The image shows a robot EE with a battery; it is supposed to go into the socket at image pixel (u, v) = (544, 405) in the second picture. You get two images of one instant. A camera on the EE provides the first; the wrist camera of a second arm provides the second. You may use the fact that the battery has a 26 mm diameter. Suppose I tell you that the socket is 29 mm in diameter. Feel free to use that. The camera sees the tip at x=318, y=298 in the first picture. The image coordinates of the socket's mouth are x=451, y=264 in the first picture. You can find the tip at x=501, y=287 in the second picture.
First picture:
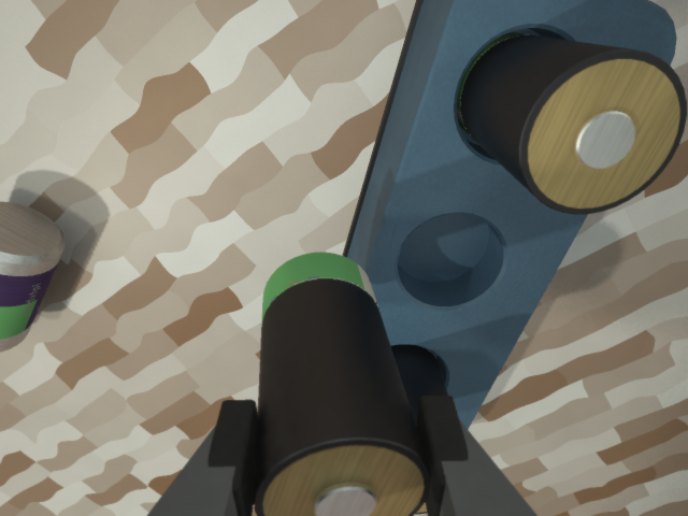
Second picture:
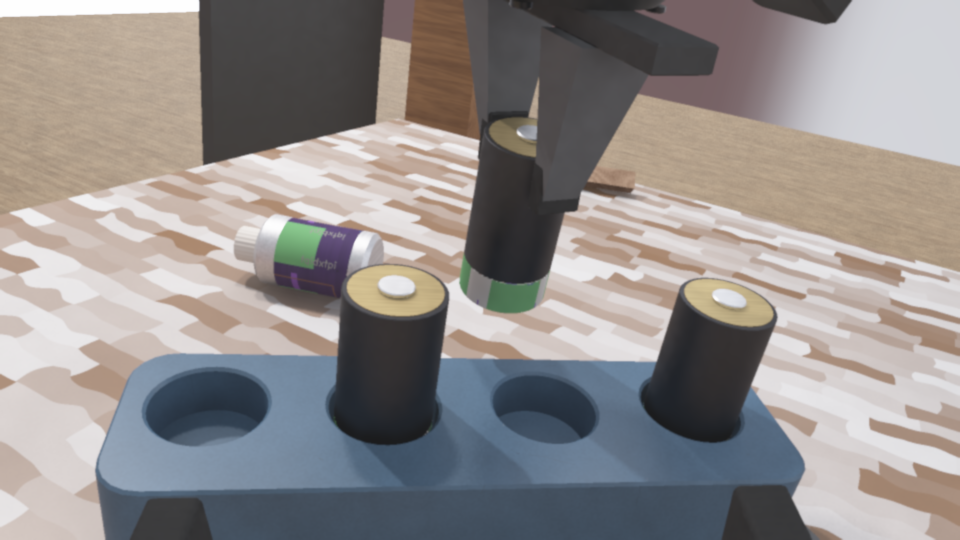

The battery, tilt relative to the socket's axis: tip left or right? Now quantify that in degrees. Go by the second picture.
Left, 2°

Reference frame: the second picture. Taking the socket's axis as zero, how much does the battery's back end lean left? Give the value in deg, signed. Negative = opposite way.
-2

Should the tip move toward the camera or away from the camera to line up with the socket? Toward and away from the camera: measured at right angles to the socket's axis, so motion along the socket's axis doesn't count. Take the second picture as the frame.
Toward

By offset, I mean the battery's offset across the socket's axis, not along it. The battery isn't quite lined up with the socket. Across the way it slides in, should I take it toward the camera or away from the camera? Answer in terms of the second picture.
toward

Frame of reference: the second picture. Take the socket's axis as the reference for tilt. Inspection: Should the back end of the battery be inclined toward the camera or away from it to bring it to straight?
The back end should be inclined 6° away from the camera.

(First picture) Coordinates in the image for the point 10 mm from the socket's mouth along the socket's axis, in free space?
x=460, y=283

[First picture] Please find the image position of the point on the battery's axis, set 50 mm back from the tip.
x=345, y=499

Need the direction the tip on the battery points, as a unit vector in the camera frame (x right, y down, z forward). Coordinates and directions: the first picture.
[-0.13, -0.52, 0.85]

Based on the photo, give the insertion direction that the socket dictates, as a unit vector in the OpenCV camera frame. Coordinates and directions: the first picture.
[-0.03, -0.49, 0.87]

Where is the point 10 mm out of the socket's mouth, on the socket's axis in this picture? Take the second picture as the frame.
x=551, y=376

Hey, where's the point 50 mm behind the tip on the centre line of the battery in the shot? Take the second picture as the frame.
x=533, y=136

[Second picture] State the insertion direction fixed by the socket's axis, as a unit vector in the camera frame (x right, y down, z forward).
[-0.14, 0.86, 0.48]

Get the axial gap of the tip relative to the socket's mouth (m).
0.017 m

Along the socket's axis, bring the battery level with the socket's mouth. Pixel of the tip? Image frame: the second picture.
x=493, y=333

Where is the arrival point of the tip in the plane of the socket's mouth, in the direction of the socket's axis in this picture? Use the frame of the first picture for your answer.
x=320, y=264
